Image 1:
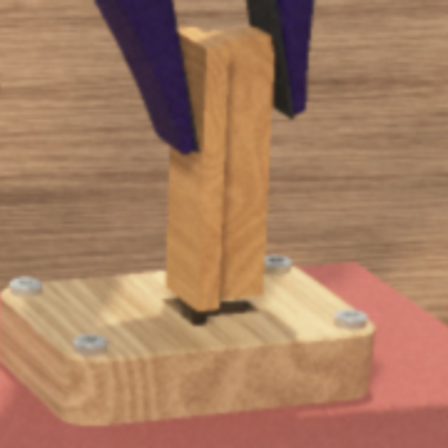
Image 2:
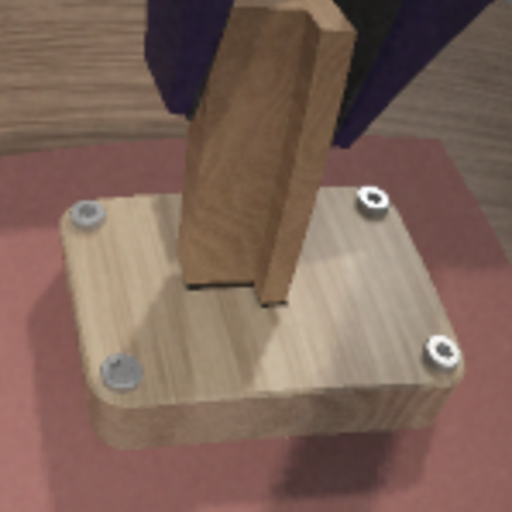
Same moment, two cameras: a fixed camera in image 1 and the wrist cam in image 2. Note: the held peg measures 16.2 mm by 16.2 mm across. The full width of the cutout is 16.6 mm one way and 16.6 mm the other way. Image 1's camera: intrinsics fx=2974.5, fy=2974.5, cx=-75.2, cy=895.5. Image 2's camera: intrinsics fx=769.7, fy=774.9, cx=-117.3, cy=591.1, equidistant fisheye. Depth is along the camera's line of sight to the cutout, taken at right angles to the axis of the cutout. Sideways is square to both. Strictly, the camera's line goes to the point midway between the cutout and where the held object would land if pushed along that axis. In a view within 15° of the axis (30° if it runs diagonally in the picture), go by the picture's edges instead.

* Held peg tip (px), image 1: (218, 294)
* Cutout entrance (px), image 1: (215, 309)
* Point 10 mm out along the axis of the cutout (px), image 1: (218, 260)
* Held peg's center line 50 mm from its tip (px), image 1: (228, 41)
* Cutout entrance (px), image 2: (230, 270)
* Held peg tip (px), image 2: (227, 265)
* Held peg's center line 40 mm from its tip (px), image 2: (260, 66)
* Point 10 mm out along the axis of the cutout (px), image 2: (236, 229)
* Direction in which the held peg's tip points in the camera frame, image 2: [0.23, 0.31, 0.92]
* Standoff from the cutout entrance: 2.6 mm
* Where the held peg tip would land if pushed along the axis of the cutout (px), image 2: (225, 275)
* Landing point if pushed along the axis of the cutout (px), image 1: (217, 306)

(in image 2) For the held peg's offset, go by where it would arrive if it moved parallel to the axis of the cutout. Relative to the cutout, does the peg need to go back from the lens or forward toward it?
Back from the lens, 1.3 mm.

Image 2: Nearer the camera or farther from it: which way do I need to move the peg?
Farther from it.
